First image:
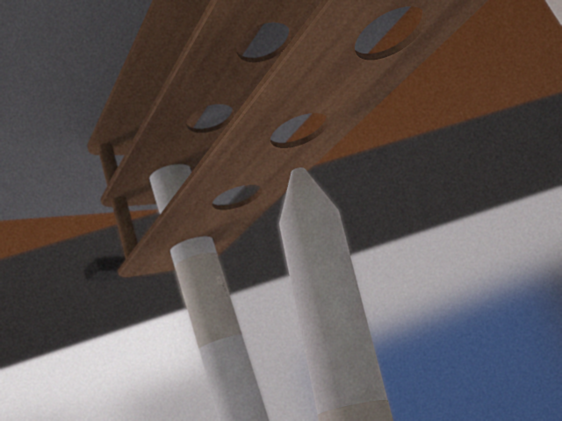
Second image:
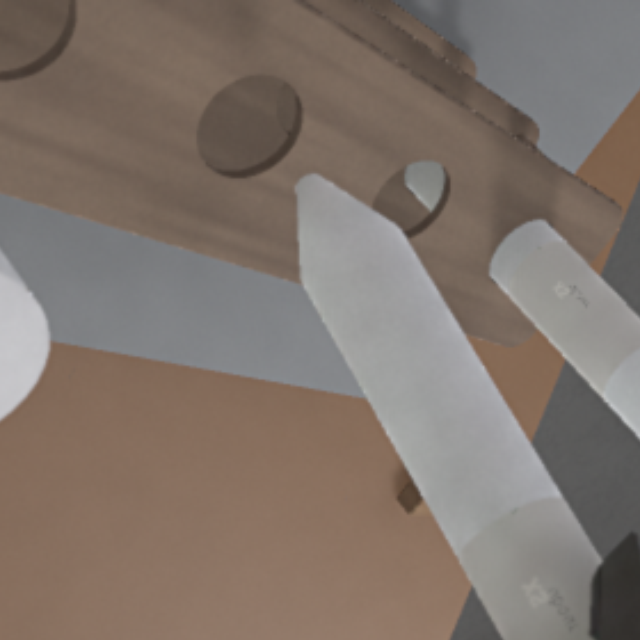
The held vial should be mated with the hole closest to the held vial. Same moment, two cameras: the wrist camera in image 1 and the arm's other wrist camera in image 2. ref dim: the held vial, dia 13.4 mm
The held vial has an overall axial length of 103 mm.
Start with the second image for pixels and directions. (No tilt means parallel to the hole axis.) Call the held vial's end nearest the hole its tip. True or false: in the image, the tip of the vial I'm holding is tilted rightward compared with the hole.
True

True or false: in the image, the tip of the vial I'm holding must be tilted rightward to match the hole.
False

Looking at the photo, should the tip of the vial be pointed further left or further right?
It should be pointed further left.

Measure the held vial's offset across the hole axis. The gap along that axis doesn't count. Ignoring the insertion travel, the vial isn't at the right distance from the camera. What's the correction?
Bring it closer to the camera.

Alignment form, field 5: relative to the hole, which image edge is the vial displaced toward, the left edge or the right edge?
Right edge

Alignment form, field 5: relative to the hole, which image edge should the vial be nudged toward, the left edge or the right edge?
Left edge

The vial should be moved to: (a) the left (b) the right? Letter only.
a

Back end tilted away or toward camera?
away
